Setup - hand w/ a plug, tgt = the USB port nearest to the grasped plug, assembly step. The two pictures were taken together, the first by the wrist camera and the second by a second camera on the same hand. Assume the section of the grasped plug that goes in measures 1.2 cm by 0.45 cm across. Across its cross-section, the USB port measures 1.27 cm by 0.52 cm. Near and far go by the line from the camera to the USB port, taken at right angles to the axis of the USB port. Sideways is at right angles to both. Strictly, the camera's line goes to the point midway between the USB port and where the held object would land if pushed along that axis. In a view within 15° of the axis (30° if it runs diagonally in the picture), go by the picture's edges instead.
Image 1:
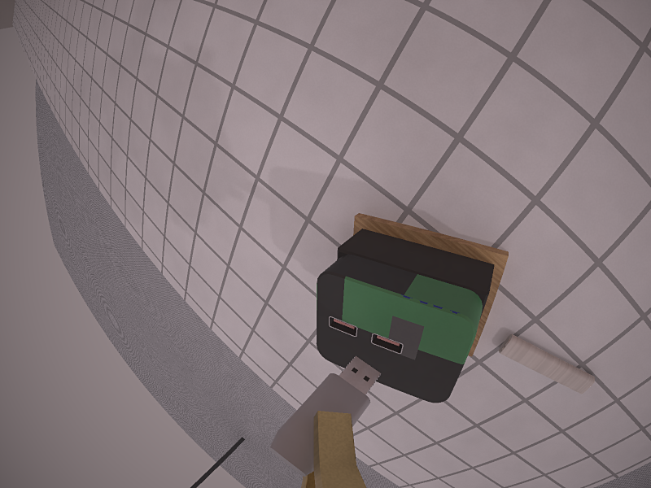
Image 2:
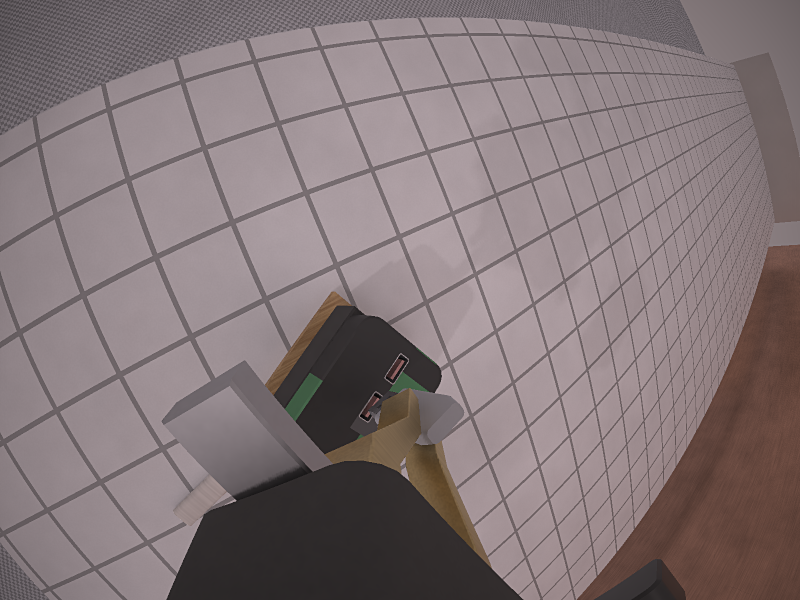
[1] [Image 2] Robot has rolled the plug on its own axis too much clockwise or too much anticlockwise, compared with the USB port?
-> clockwise

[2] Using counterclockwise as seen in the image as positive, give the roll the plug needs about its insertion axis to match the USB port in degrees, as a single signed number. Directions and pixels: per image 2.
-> 16

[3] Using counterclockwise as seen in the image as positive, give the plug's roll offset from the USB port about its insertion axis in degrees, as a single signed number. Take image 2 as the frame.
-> -16

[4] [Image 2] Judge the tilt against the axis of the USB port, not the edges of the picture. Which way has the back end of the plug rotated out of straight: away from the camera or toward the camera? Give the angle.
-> Toward the camera, 5°

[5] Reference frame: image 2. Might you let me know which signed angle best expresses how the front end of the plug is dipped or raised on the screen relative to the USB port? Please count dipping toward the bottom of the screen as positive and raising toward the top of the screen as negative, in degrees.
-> +5°

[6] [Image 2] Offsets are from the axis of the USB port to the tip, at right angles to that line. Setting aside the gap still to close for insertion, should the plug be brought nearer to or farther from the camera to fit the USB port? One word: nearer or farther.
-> farther

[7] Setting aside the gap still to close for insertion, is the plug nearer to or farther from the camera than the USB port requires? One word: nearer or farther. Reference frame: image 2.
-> nearer

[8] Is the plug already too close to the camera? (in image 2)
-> Yes

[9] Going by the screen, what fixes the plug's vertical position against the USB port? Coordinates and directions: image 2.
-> Bring it lower

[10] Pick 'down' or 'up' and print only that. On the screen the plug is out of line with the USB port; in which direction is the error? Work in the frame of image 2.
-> up

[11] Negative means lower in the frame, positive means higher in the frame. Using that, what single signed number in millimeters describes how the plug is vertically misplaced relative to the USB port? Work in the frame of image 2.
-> +2.9 mm
